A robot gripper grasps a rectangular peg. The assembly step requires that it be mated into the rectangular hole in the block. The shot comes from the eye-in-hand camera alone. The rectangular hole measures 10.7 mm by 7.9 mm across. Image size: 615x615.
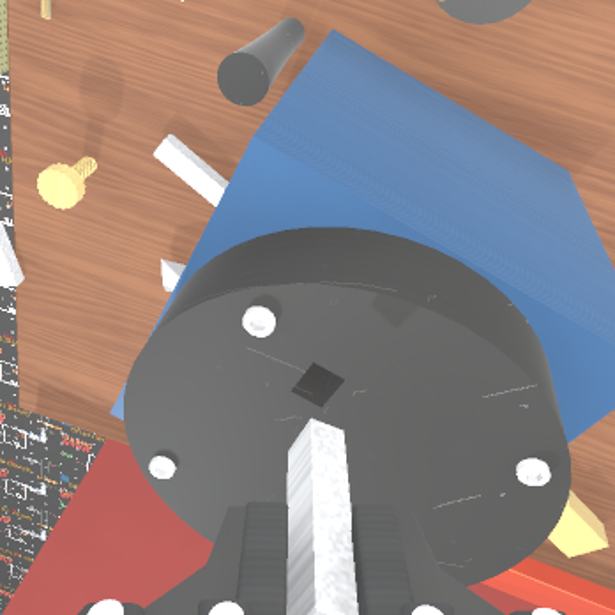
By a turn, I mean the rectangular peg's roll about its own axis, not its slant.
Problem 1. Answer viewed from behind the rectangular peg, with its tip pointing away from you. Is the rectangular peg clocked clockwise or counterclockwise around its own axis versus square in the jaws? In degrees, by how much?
clockwise, 25°
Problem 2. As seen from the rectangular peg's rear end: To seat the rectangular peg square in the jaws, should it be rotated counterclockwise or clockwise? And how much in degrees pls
counterclockwise, 25°
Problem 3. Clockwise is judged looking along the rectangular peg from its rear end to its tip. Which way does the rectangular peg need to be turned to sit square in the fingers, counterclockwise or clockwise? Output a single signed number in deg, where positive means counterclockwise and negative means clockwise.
25
